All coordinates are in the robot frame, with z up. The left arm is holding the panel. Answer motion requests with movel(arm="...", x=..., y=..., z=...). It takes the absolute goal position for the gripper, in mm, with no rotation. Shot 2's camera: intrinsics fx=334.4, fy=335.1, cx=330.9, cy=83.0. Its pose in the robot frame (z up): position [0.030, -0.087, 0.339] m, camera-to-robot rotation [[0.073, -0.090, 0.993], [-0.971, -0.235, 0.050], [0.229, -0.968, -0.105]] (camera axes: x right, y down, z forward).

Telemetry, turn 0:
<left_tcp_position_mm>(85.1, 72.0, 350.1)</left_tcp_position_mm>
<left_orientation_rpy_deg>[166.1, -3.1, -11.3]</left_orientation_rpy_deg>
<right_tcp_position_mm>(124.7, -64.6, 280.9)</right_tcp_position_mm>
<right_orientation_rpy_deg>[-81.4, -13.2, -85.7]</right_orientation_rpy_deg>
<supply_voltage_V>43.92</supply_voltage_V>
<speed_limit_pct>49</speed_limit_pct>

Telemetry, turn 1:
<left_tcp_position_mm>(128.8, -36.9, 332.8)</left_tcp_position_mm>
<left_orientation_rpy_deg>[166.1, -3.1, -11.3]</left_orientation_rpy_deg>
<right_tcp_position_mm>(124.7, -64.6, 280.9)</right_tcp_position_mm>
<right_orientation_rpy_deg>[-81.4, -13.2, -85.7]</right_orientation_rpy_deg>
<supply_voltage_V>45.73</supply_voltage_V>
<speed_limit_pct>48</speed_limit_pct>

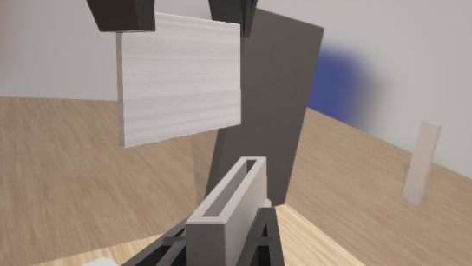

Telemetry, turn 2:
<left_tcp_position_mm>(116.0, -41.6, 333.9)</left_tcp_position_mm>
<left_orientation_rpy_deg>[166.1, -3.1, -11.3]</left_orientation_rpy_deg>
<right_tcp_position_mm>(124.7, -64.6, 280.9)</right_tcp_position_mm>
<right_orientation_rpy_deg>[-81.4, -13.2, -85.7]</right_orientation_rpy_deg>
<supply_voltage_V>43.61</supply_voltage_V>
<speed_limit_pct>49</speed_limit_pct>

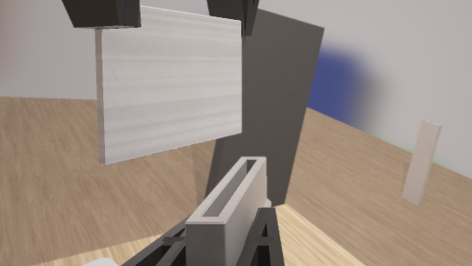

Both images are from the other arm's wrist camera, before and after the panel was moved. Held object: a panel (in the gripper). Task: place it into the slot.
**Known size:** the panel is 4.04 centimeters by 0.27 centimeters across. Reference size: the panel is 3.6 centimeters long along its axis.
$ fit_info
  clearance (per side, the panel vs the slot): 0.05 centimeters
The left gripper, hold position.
movel(arm="left", x=116.0, y=-41.6, z=333.9)
